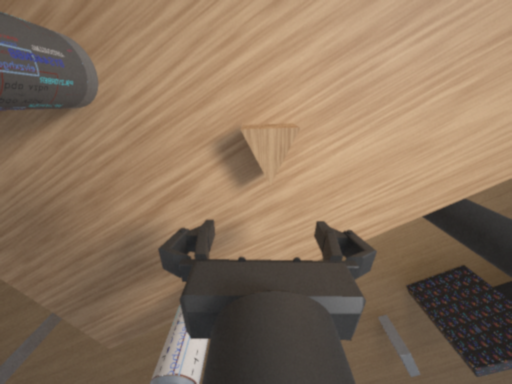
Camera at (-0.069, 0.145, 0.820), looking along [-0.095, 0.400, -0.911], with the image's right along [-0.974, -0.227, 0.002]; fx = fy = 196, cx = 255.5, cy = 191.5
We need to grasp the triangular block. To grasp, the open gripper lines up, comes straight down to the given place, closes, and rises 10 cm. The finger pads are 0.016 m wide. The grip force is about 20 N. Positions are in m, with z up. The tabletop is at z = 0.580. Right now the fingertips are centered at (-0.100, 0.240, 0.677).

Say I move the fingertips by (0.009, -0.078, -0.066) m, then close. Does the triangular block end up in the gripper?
Yes

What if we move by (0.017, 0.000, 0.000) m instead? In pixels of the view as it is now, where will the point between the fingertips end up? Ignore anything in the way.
(246, 224)

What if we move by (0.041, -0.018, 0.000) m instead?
(221, 200)

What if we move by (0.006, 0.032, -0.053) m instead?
(251, 223)

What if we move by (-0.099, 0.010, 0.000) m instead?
(364, 256)
